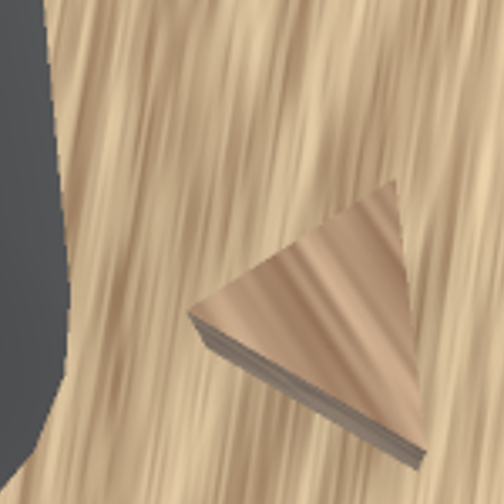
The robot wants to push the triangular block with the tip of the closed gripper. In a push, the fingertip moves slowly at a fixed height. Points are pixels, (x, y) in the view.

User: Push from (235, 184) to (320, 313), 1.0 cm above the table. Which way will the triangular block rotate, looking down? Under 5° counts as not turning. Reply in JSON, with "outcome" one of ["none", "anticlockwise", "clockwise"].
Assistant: {"outcome": "none"}
